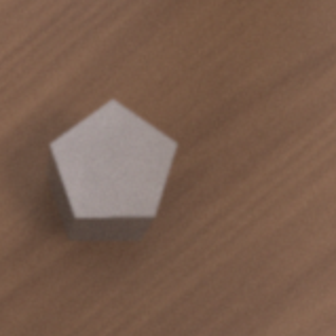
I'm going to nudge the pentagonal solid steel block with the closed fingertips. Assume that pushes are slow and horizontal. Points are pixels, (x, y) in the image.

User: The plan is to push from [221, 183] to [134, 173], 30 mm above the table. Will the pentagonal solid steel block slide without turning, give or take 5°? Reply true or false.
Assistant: true
